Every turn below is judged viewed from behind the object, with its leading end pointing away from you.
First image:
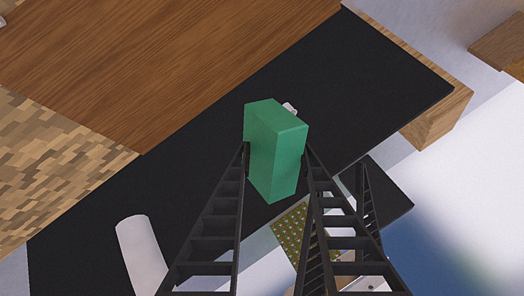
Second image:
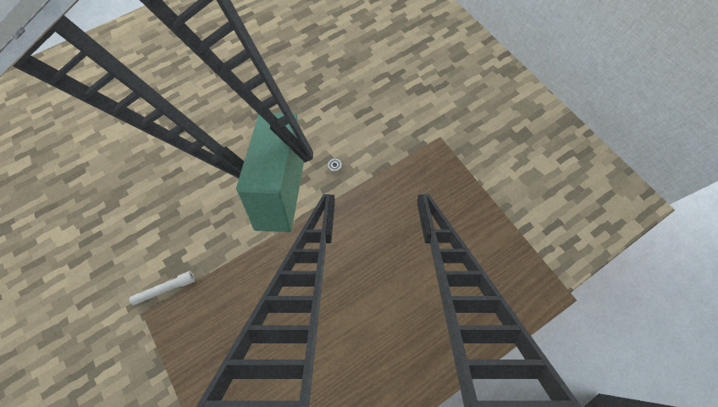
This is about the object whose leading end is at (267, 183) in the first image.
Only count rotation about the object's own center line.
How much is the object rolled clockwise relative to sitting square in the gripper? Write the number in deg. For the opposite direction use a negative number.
-32
